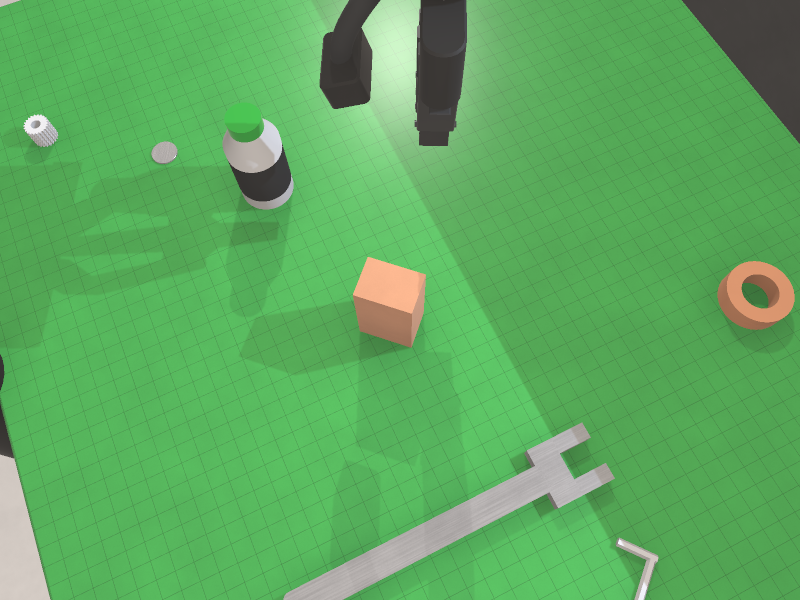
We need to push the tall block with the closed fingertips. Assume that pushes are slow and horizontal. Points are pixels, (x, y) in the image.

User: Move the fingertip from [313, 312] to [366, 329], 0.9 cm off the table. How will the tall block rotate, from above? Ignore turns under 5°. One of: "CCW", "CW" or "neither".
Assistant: CCW
